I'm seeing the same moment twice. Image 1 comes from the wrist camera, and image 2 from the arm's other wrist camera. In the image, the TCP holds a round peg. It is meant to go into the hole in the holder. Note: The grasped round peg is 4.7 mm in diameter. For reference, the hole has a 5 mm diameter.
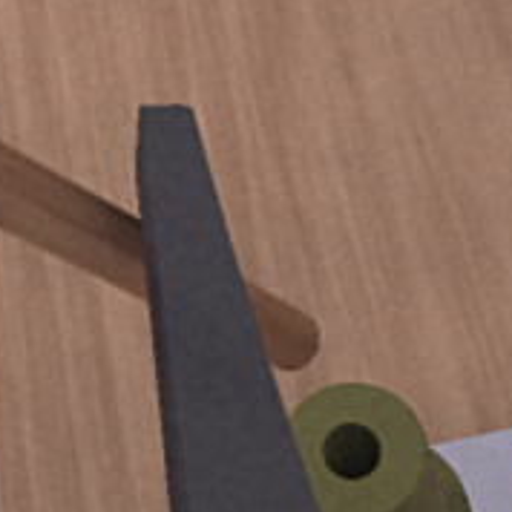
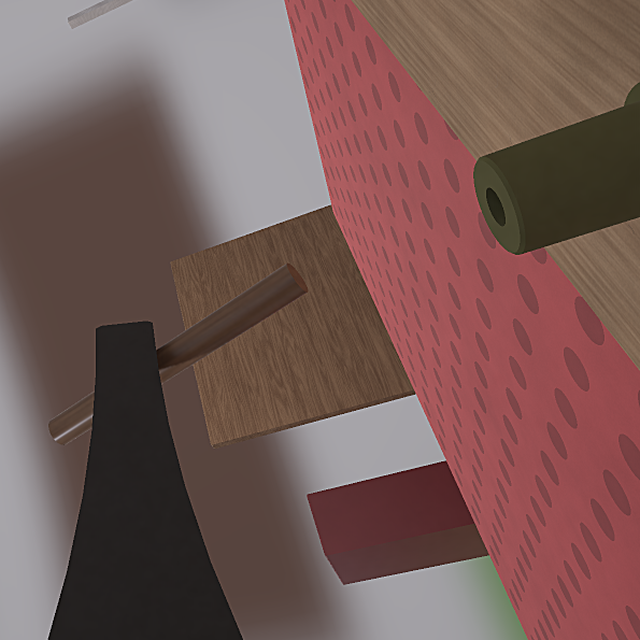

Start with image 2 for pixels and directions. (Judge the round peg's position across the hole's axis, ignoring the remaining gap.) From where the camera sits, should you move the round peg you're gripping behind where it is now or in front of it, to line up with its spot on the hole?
In front
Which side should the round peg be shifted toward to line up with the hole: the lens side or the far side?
the lens side
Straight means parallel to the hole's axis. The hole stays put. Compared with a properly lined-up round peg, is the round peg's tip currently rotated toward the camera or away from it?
The tip is rotated 13° toward the camera.
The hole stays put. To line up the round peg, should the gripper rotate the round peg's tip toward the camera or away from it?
Rotate the tip 13° away from the camera.
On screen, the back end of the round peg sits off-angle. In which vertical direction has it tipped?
Down
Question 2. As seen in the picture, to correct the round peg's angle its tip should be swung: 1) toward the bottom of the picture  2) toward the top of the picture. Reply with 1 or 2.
1
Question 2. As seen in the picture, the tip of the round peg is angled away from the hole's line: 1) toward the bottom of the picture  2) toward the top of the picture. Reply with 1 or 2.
2
